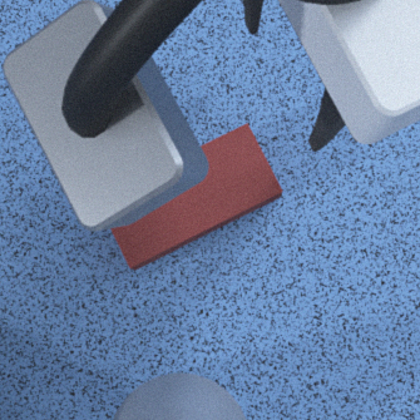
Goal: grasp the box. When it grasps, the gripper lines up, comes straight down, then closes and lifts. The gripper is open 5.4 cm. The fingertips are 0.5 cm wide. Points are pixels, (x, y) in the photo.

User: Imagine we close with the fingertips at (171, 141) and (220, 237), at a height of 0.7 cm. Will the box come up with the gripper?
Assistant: Yes
